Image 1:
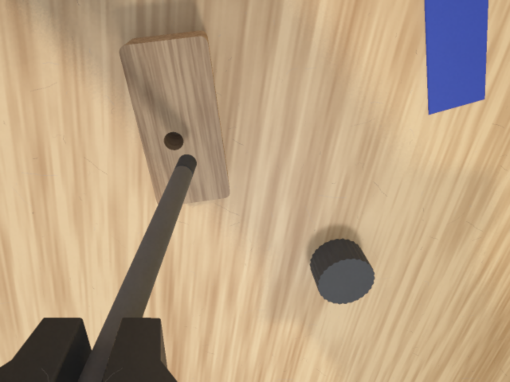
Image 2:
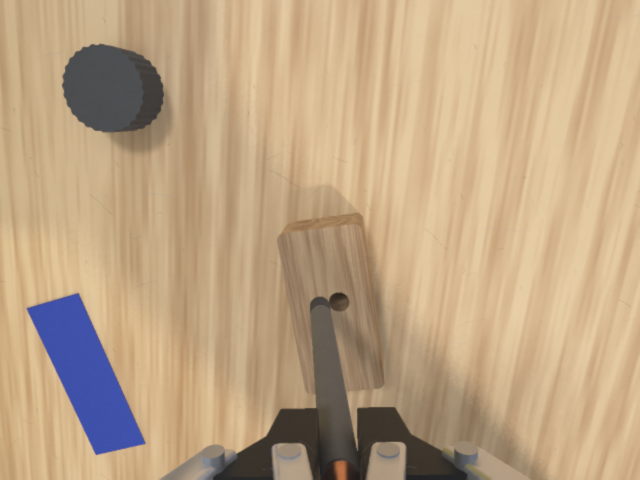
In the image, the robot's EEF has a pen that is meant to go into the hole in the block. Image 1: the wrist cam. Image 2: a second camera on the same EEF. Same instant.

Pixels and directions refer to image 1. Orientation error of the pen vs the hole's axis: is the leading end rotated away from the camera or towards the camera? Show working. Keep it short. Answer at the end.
If it were straight, the pen would be seen about 23° from end-on
It's seen about 29° from end-on
Its tail end leans 29 - 23 = 6° away from the camera, so its leading end points towards the camera
Answer: towards
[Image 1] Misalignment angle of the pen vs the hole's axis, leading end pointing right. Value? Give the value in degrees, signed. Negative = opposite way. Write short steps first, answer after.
Leading end at (187, 161)
50 mm back along its center line: (164, 220)
If it were straight, that would be at (182, 214)
The difference has a component of 17.5 px left
At about 2.68 px/mm, that's 17.5 / 2.68 = 6.5 mm
Its tail end leans asin(6.5 / 50) = 7° that way, so its leading end points right
Answer: 7
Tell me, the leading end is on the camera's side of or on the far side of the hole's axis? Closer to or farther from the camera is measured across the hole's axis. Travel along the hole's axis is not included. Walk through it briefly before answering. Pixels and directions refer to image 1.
Image 1: leading end at (187, 161), hole at (173, 141)
Image 2: leading end at (319, 305), hole at (339, 302)
Let g be the gap along the axis, d the offset away from image 1's camera, and s the offset to the right in image 1
s ≈ 8.5 mm
In image 1 it looks 8.3 mm out along the axis: 0.36 g + 0.93 d - 0.05 s = 8.3
In image 2 it looks 3.1 mm out along the axis: 0.37 g - 0.93 d = 3.1
Solving: g = 16.2 mm, d = 3.1 mm
Answer: far side
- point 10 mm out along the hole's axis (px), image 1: (172, 148)
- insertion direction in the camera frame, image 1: [-0.11, -0.46, 0.88]
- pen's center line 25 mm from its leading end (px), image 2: (322, 324)
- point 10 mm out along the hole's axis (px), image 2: (337, 309)
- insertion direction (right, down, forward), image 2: [0.10, -0.25, 0.96]
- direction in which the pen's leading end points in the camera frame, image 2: [-0.04, -0.19, 0.98]
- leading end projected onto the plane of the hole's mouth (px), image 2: (323, 292)
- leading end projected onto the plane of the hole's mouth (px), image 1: (189, 149)
